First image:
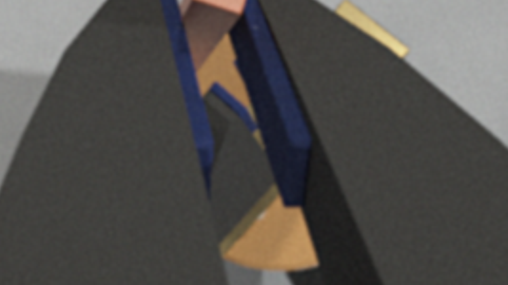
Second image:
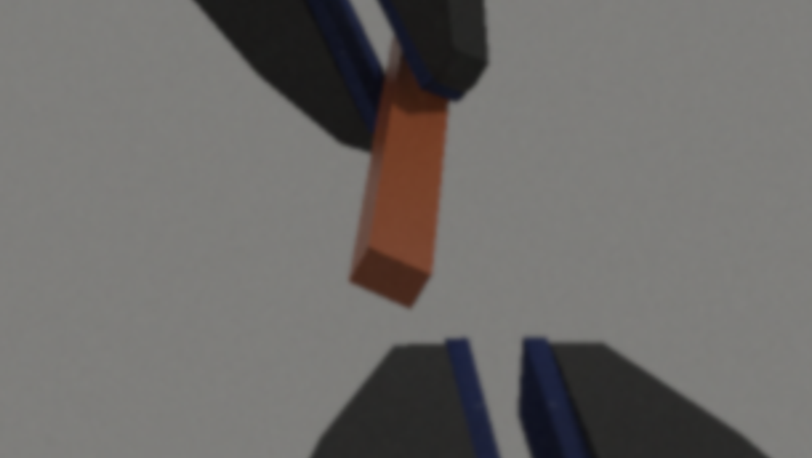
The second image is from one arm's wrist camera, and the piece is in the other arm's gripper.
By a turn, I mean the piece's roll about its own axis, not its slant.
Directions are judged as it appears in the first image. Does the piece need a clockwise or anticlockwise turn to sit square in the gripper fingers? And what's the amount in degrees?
anticlockwise, 19.8 degrees
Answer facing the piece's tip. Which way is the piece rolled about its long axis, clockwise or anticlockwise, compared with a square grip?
anticlockwise
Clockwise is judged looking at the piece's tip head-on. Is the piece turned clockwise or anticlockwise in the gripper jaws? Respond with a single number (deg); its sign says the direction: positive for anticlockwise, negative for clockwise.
+19.8
